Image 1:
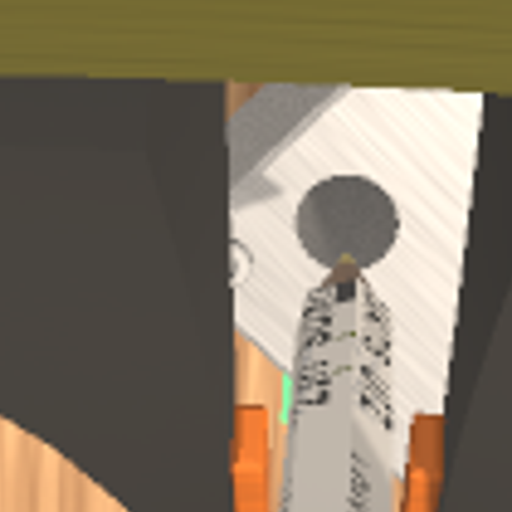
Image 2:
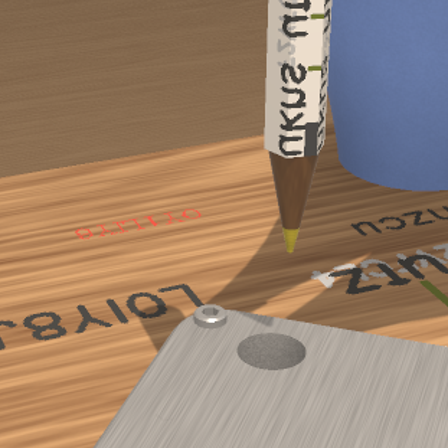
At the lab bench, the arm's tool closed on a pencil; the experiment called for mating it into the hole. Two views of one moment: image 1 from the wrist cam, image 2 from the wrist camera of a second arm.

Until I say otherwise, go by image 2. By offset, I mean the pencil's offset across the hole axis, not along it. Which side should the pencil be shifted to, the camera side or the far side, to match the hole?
The camera side, 1 mm.
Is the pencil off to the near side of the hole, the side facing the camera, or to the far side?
far
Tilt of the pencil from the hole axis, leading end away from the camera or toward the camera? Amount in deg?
0°
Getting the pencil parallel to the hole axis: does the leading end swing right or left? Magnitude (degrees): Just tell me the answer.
0°
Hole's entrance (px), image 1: (347, 223)
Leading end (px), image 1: (346, 258)
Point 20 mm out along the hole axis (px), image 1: (343, 287)
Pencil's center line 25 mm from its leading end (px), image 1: (342, 351)
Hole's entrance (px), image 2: (271, 351)
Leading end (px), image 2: (289, 251)
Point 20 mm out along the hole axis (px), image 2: (275, 243)
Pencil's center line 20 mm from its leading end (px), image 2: (294, 134)
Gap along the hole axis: 18 mm
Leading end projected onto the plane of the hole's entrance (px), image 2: (285, 348)
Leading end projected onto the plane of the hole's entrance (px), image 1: (349, 201)
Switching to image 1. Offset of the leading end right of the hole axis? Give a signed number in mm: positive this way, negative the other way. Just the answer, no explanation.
0
